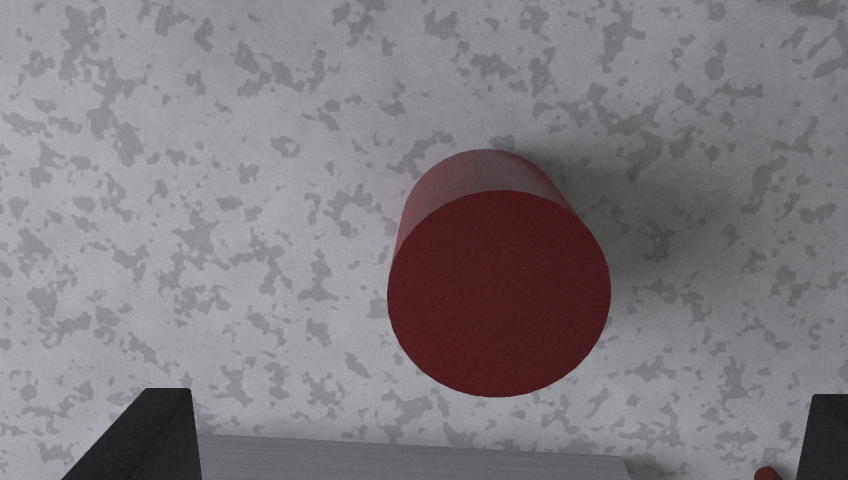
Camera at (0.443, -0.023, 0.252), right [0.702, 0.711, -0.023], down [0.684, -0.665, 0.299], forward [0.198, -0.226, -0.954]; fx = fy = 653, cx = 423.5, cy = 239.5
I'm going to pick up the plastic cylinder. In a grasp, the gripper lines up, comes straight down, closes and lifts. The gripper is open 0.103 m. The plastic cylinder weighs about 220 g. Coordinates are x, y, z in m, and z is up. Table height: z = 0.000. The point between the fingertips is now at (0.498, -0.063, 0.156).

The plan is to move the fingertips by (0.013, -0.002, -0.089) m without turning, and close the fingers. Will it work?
Yes.
